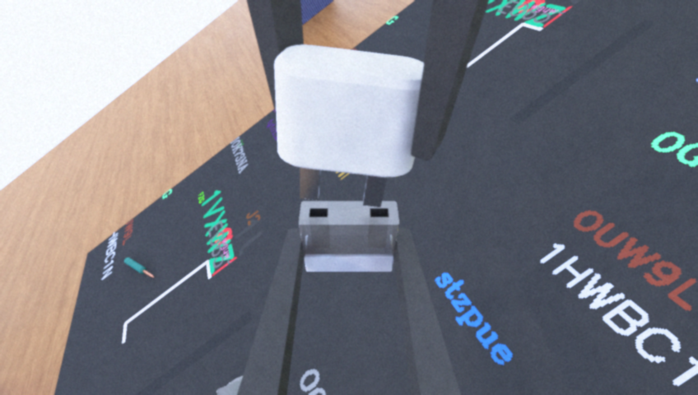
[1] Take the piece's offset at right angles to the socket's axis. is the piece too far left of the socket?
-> yes
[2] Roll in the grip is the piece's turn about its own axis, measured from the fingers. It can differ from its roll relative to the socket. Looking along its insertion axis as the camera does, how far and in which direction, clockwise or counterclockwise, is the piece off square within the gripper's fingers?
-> It's 26° counterclockwise off square in the fingers.
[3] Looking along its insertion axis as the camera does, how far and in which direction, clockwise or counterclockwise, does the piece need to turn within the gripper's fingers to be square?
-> It needs to turn 26° clockwise in the fingers.
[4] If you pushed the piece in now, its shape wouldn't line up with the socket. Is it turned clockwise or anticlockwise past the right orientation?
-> It's turned clockwise past it.
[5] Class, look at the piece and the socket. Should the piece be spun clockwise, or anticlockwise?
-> anticlockwise
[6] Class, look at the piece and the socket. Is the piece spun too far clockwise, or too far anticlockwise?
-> clockwise
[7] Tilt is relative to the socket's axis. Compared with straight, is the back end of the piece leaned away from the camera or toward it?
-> Away from the camera
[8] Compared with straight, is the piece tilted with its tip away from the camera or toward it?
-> It's tilted with its tip toward the camera.
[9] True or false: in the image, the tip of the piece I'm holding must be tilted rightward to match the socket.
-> True
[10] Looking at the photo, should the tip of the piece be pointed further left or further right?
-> It should be pointed further right.
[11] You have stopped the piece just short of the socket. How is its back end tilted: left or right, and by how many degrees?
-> Right, 6°
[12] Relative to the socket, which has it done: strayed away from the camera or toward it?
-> away
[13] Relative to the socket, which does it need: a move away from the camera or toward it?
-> toward
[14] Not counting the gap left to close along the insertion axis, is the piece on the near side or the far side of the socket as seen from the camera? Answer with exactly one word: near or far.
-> far
